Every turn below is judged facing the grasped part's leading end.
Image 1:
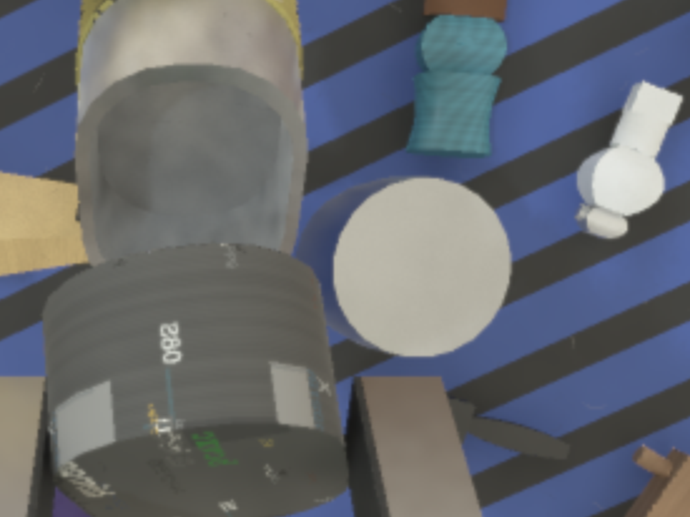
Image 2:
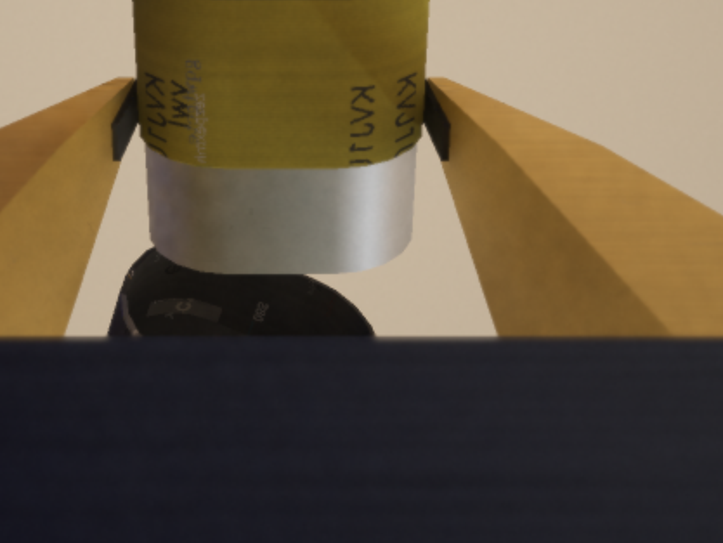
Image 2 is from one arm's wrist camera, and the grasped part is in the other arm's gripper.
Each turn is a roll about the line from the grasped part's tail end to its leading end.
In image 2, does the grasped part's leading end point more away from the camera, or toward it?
Toward
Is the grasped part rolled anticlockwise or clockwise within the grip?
Clockwise
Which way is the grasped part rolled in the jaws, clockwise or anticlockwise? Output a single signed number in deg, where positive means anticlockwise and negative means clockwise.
-11.5
